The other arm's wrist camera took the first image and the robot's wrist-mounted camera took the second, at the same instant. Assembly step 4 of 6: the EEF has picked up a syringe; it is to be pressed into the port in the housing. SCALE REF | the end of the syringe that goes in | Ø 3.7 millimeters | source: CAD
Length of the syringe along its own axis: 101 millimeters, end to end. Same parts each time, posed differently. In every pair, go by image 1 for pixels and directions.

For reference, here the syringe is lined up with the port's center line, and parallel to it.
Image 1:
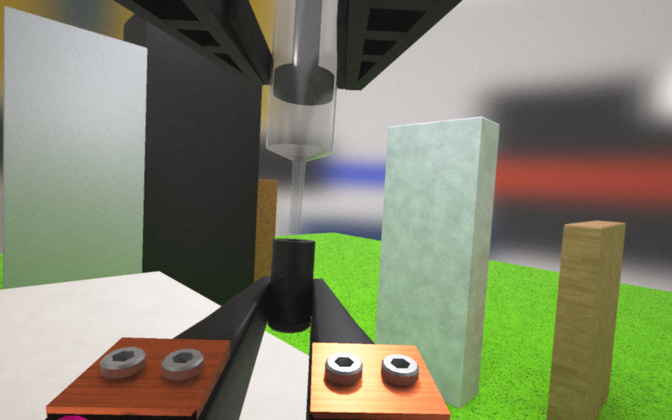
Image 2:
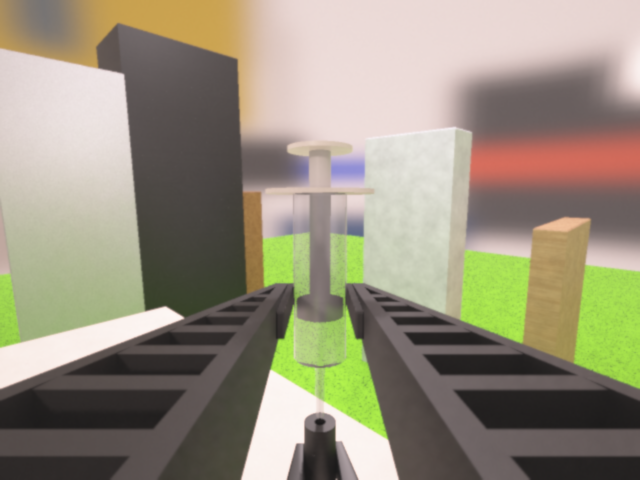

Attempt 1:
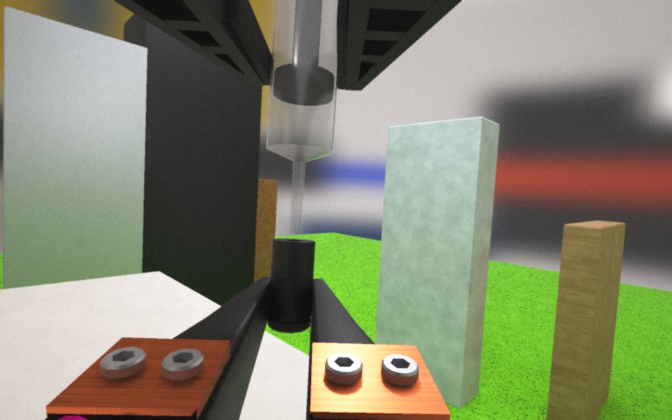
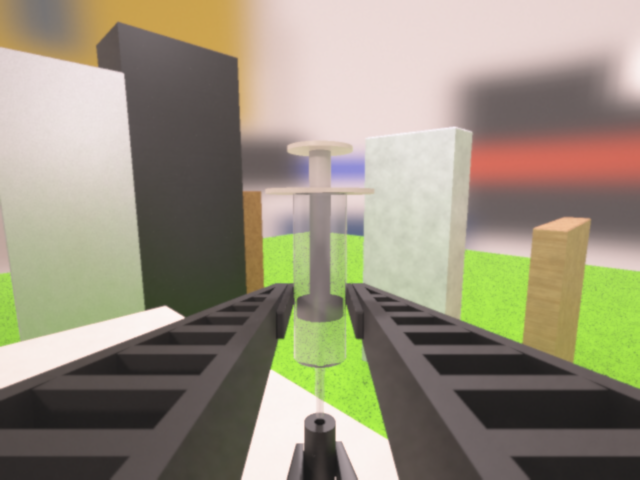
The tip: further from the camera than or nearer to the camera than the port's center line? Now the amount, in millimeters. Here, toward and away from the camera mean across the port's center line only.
Further, 0.1 mm
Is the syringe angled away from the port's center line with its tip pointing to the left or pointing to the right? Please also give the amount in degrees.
0°
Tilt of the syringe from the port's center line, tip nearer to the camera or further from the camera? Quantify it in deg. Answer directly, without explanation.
0°
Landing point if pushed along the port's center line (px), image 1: (294, 240)
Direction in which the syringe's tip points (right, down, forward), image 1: [-0.06, 1.00, -0.01]

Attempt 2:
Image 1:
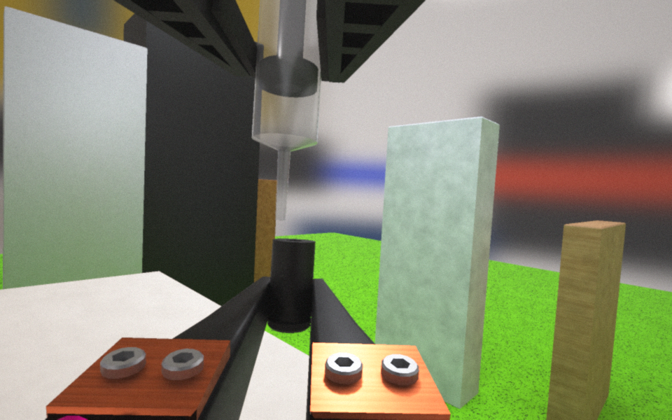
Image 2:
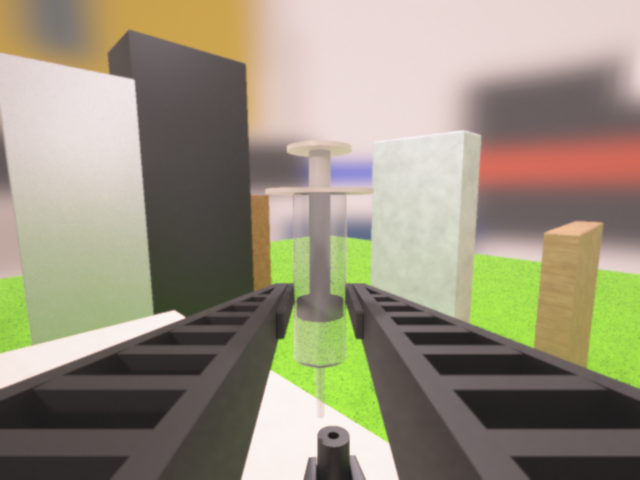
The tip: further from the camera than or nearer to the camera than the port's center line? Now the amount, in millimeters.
Further, 3.6 mm
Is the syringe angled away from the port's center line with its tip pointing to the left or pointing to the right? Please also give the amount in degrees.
0°
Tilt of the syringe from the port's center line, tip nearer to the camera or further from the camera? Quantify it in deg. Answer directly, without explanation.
0°
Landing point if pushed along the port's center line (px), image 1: (279, 238)
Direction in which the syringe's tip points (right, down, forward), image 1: [-0.06, 1.00, -0.01]
